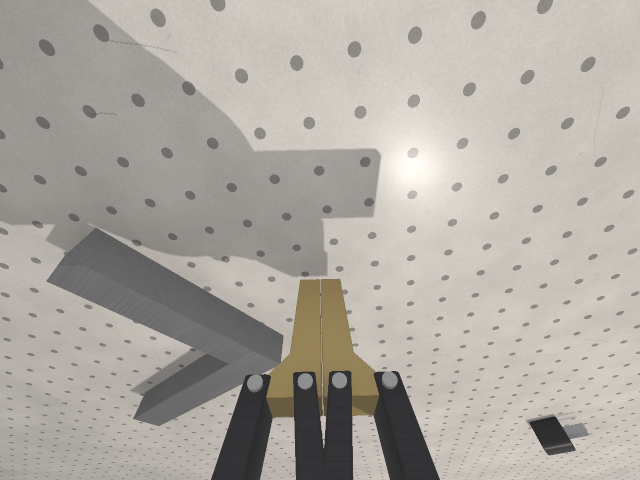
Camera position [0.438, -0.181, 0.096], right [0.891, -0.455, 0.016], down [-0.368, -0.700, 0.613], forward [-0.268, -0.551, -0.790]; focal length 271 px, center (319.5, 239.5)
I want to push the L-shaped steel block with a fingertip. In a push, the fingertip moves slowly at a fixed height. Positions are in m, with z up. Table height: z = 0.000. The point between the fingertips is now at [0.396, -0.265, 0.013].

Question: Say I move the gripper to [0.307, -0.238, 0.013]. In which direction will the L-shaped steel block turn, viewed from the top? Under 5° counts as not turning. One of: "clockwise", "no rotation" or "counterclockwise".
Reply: counterclockwise

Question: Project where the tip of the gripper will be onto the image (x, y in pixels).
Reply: [130, 315]

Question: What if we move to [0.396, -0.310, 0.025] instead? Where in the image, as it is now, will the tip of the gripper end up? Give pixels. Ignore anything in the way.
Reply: [361, 362]
